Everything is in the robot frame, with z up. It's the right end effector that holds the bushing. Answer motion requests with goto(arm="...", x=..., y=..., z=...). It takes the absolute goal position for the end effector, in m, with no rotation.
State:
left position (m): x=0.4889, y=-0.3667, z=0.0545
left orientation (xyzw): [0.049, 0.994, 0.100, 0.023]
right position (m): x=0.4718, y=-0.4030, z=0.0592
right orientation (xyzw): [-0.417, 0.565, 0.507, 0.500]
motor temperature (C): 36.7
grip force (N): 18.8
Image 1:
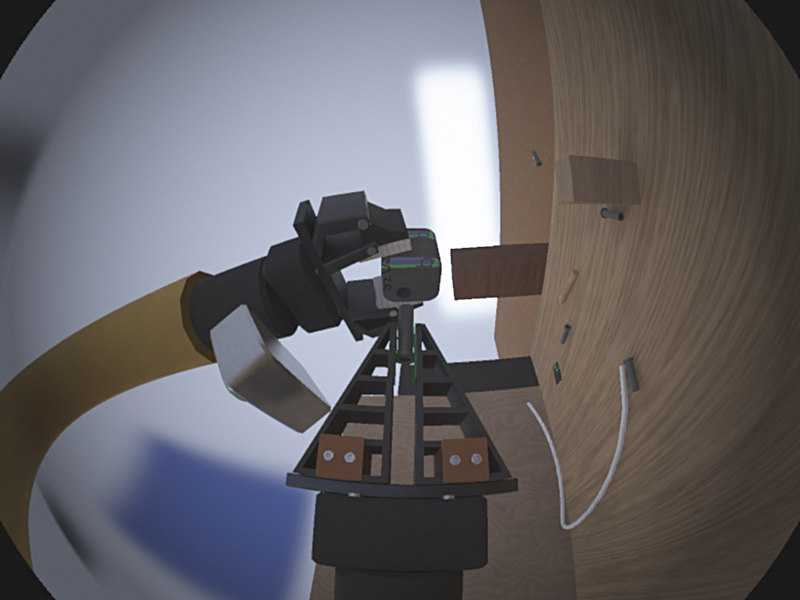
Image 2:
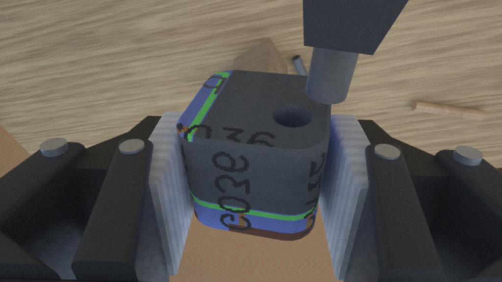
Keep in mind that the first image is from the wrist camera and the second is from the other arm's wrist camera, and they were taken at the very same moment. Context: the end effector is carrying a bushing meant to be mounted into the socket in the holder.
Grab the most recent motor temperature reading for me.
36.7 C
